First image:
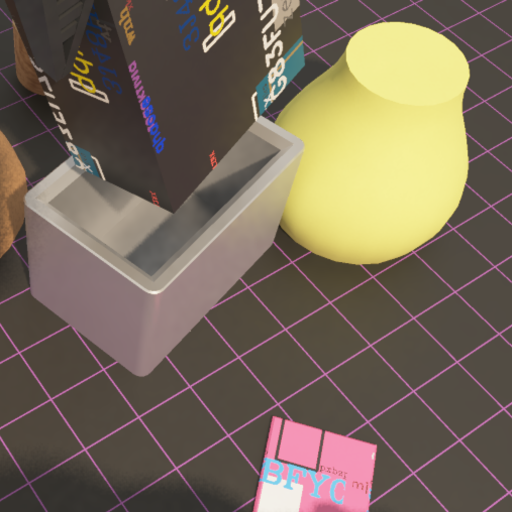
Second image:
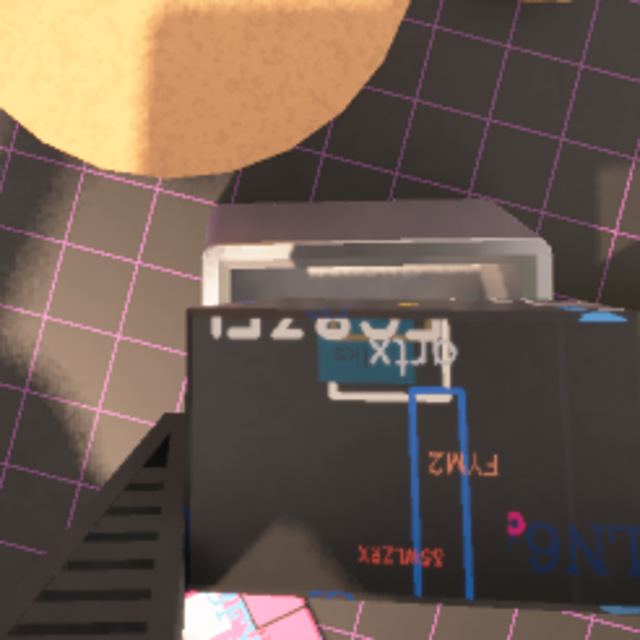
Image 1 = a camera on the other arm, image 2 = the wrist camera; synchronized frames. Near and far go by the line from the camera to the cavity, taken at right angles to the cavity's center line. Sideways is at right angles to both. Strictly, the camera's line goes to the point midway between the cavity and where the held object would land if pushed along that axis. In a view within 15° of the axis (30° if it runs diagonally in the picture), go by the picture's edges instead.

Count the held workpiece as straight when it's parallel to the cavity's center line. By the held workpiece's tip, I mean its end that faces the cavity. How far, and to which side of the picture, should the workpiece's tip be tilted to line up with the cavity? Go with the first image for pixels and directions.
17° to the left
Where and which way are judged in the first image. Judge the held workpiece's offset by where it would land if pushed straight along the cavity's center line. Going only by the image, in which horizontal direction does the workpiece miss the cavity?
Rightward
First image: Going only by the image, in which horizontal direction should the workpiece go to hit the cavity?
Leftward
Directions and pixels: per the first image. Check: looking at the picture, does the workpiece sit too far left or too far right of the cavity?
Too far right
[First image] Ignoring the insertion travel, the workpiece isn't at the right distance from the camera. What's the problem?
It's too far from the camera.
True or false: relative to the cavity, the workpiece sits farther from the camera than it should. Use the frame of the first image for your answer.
True
